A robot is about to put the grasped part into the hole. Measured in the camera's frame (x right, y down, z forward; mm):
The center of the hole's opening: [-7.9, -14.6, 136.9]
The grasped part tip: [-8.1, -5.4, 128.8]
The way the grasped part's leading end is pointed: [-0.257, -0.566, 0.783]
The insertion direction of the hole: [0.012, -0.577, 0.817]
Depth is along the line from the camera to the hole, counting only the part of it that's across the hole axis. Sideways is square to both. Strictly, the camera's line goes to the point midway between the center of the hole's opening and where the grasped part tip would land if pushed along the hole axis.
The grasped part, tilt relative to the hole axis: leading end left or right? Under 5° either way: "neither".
Left

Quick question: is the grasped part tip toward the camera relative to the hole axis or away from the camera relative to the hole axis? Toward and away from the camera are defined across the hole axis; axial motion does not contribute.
Away

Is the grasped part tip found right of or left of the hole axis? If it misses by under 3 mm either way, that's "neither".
neither
